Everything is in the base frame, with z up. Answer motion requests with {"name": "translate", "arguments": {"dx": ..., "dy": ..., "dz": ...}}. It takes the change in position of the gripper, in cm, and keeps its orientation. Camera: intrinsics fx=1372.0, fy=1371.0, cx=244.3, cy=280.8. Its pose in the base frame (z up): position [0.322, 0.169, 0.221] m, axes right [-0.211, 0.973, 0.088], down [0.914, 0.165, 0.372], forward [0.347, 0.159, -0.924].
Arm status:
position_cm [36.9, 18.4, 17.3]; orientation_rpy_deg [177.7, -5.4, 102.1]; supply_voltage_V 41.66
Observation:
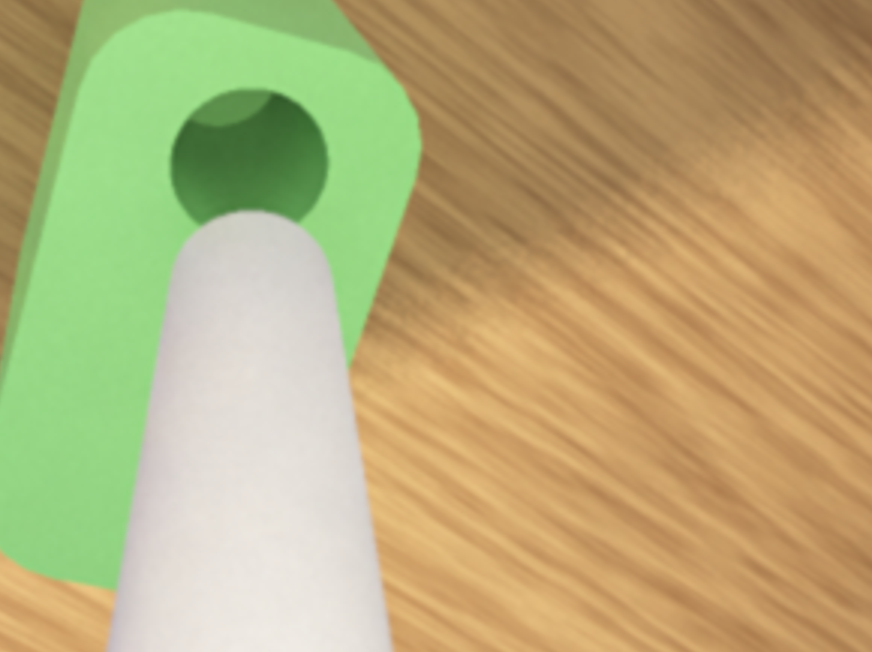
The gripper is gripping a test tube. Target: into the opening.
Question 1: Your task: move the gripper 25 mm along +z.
{"name": "translate", "arguments": {"dx": 0.0, "dy": 0.0, "dz": 2.5}}
